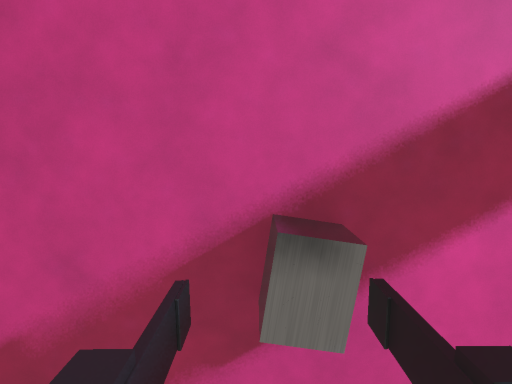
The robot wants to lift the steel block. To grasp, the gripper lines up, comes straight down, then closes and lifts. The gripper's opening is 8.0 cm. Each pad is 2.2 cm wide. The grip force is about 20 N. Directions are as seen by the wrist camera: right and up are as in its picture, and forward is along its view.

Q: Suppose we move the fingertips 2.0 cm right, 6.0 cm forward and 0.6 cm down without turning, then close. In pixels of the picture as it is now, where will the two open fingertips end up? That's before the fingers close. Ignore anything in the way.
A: [241, 274] and [361, 273]

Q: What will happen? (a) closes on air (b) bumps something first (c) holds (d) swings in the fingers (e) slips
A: c

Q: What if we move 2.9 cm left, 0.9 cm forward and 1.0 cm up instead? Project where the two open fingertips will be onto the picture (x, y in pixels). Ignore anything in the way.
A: [134, 274] and [300, 273]

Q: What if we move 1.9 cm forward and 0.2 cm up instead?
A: [198, 284] and [353, 282]
